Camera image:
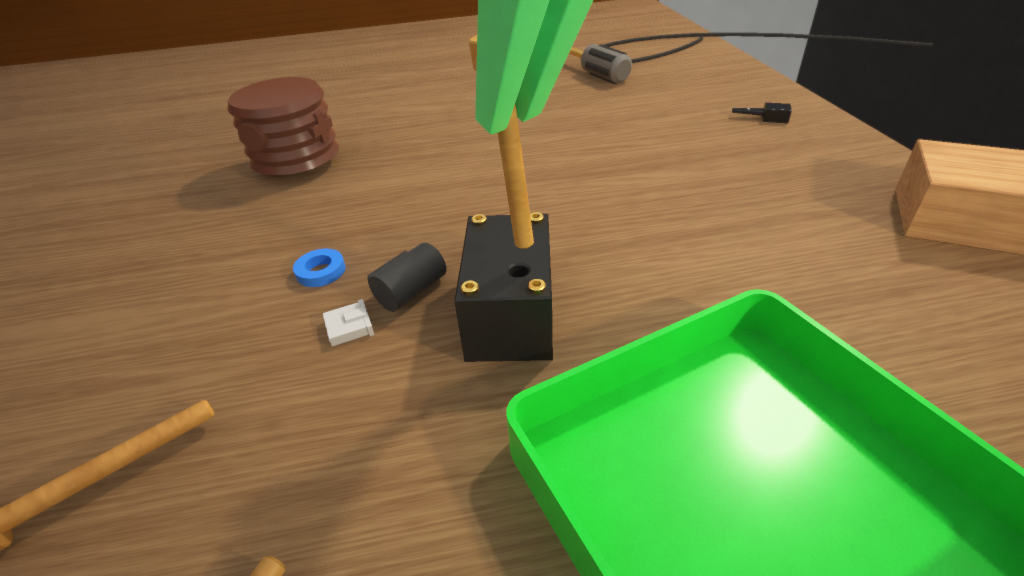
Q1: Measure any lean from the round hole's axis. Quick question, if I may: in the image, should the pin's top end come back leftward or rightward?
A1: It should come back 4° rightward.
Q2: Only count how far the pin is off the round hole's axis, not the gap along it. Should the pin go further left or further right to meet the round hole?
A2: left
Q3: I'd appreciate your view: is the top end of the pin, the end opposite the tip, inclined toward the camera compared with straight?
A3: No
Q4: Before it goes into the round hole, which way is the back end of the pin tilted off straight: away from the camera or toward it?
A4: The back end is tilted 6° away from the camera.
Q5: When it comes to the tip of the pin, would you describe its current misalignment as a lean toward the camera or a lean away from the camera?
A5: Toward
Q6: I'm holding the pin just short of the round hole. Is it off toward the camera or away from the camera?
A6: It's off away from the camera.
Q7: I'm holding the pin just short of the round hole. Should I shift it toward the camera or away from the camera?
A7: I should shift it toward the camera.
